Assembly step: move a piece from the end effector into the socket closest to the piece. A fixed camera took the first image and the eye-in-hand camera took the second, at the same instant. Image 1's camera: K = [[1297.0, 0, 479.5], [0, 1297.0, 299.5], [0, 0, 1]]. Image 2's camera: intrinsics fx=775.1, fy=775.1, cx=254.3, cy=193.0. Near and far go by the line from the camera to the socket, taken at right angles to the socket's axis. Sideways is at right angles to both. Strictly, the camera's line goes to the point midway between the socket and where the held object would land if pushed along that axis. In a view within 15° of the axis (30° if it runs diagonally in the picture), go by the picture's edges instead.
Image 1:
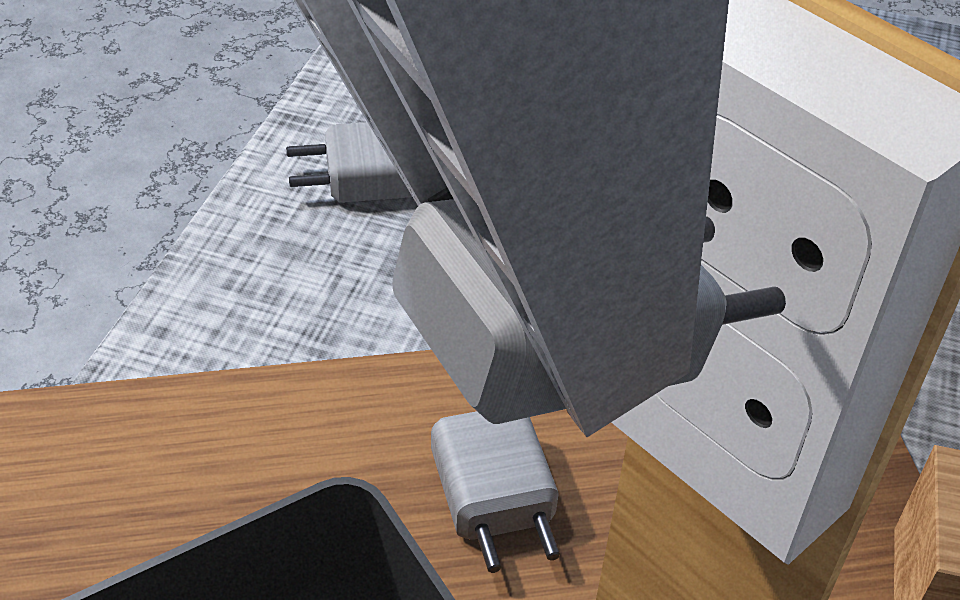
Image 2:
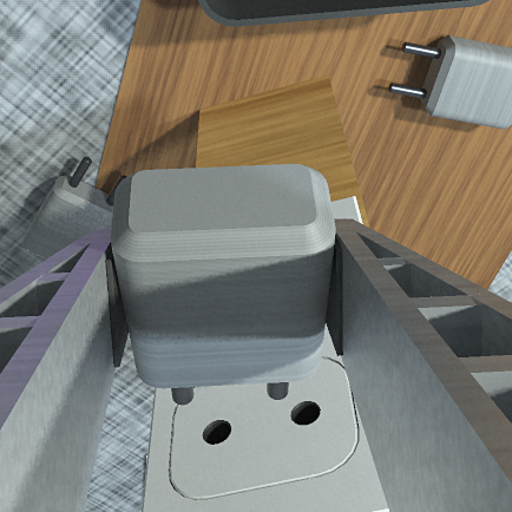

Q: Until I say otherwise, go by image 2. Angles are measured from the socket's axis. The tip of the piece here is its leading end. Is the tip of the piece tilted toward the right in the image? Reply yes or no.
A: no
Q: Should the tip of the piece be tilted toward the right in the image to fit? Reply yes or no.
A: yes
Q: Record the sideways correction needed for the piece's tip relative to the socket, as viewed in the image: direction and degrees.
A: Right, 11°
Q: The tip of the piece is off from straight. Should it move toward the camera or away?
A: toward
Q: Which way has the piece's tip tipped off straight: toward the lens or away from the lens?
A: Away from the lens, by 17°.
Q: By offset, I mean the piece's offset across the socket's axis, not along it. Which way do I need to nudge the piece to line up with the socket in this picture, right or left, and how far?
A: Right, 3.5 mm
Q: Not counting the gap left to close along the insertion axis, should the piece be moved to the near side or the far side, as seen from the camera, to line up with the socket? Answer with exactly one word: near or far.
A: near
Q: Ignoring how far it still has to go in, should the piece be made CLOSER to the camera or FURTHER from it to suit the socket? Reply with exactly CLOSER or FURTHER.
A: CLOSER
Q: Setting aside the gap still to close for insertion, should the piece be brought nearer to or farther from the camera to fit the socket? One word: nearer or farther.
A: nearer
